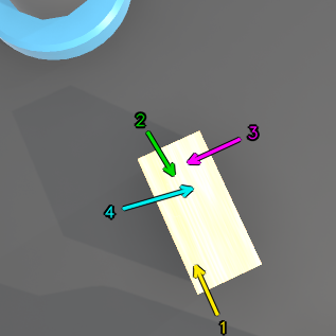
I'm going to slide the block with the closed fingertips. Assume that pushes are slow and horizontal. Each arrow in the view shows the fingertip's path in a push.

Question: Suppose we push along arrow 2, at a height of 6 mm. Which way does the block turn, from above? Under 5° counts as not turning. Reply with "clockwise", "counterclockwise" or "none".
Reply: none
